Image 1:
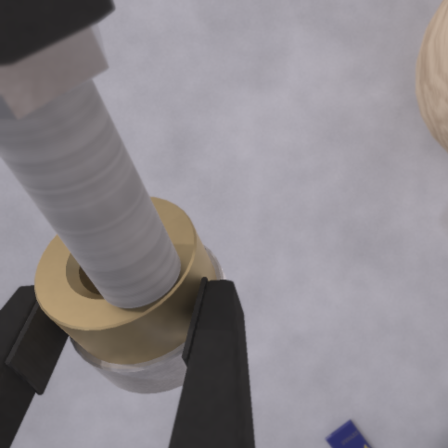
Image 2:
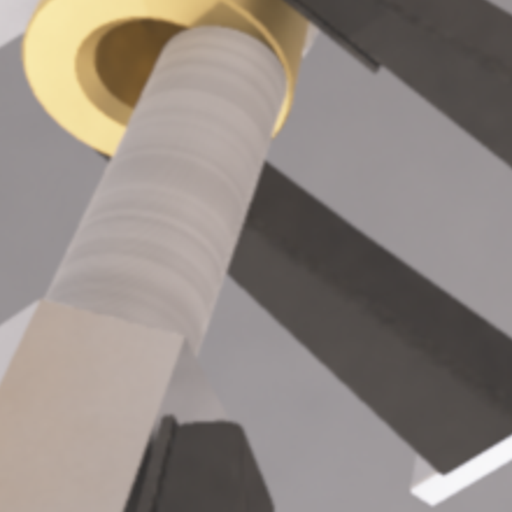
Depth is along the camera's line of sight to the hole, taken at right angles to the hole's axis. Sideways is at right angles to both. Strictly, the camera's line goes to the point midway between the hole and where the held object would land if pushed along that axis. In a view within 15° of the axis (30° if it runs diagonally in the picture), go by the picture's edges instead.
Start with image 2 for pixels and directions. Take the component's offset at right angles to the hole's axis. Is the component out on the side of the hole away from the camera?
No
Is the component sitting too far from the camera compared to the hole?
No
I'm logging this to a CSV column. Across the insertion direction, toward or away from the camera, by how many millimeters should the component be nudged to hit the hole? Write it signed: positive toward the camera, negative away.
-4
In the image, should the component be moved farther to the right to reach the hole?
No
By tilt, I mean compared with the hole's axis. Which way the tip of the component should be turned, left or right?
It should be turned to the left.
